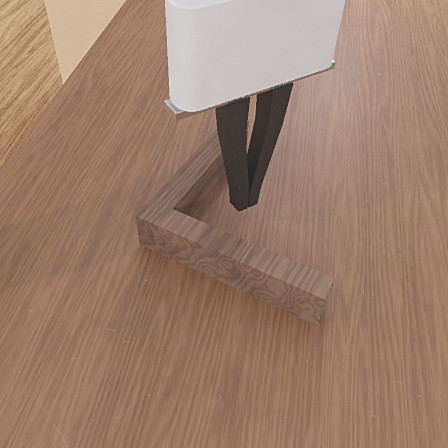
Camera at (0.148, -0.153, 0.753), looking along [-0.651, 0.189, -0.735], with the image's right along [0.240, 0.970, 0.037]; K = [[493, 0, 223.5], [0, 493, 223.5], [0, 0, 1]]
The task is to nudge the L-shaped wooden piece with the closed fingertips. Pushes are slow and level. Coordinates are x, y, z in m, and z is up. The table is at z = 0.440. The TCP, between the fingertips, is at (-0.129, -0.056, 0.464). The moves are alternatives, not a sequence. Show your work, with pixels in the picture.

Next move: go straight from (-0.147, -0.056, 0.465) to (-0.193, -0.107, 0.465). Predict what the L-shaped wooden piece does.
Center of mass: (216, 214)
Path: (238, 186) to (170, 160)
Looking along the push, its line passes 0.032 m right of the center of mass.
Pushing on the right turns it counterclockwise.
Answer: It slides, and turns counterclockwise by about 15° (seen from above).

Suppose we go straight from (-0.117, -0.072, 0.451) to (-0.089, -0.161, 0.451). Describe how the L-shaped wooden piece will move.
Center of mass: (216, 214)
Path: (228, 226) to (123, 270)
Looking along the push, its line passes 0.011 m left of the center of mass.
Pushing on the left turns it clockwise.
Answer: It slides, and turns clockwise by about 20° (seen from above).

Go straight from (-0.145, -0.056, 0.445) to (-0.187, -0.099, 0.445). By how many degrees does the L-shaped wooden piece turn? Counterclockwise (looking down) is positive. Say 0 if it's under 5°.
Center of mass: (216, 214)
Path: (237, 204) to (180, 180)
Looking along the push, its line passes 0.030 m right of the center of mass.
Pushing on the right turns it counterclockwise.
Answer: 12

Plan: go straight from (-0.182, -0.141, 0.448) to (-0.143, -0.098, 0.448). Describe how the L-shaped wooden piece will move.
Center of mass: (216, 214)
Path: (135, 187) to (191, 211)
Looking along the push, its line passes 0.001 m left of the center of mass.
That leaves almost no lever to turn it.
Answer: It slides along with almost no turn.

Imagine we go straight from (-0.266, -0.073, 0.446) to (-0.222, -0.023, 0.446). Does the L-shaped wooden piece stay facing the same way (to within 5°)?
Center of mass: (216, 214)
Path: (191, 125) to (249, 145)
Looking along the push, its line passes 0.110 m left of the center of mass.
Pushing on the left turns it clockwise.
Answer: No

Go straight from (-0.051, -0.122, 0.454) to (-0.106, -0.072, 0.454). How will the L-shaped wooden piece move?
Center of mass: (216, 214)
Path: (184, 300) to (231, 233)
Looking along the push, its line passes 0.019 m right of the center of mass.
Pushing on the right turns it counterclockwise.
Answer: It slides, and turns counterclockwise by about 15° (seen from above).
